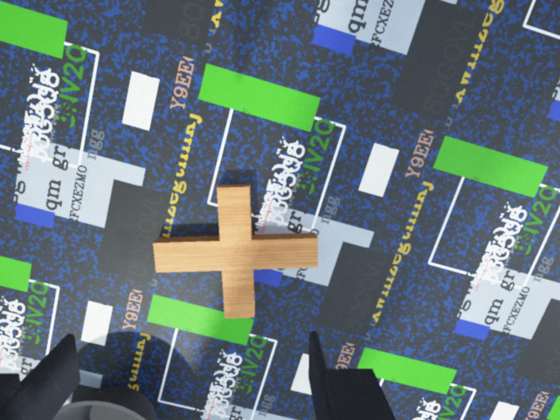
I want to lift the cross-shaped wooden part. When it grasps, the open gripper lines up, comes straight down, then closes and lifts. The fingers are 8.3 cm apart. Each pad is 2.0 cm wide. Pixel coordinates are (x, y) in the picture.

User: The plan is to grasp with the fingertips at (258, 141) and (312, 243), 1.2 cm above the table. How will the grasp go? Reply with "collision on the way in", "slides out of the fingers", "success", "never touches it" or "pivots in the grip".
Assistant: collision on the way in
